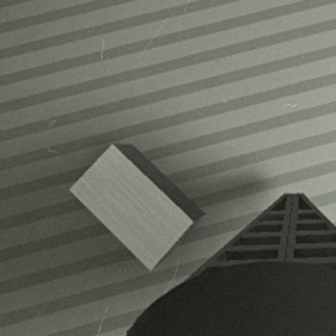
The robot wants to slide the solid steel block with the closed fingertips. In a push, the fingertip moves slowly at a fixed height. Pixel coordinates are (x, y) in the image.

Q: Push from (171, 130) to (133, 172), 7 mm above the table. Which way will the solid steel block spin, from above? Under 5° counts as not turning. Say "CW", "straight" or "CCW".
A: CCW
